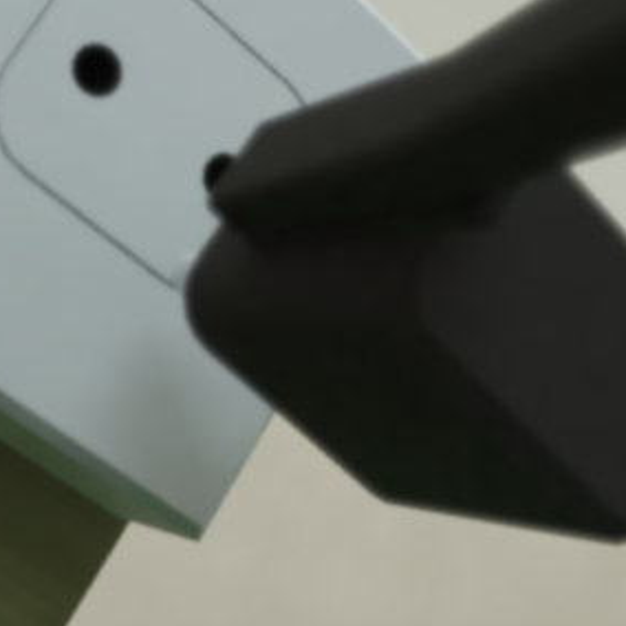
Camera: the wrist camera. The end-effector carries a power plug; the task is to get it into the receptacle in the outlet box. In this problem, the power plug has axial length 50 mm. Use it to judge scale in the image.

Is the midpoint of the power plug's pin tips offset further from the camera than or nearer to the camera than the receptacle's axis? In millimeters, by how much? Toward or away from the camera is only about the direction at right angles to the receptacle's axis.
2.1 mm further
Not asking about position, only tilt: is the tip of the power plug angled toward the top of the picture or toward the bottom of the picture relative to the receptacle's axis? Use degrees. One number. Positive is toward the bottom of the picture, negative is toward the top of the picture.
+1
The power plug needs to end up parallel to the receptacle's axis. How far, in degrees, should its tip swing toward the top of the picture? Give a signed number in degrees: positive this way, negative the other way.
+1
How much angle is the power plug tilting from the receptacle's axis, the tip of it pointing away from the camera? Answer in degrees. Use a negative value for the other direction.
-1
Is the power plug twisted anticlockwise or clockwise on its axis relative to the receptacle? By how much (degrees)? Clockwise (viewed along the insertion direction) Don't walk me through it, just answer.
3 deg clockwise
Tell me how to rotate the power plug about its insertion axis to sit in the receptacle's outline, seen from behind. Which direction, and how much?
Counterclockwise, 3 degrees
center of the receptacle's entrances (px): (163, 125)
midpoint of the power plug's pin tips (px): (251, 332)
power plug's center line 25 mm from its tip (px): (390, 334)
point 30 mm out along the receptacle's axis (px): (304, 93)
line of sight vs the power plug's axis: 30 deg
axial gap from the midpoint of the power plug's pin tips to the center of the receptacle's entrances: 11.9 mm
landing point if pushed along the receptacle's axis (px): (200, 330)
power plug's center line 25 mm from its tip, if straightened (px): (385, 338)
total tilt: 1 deg
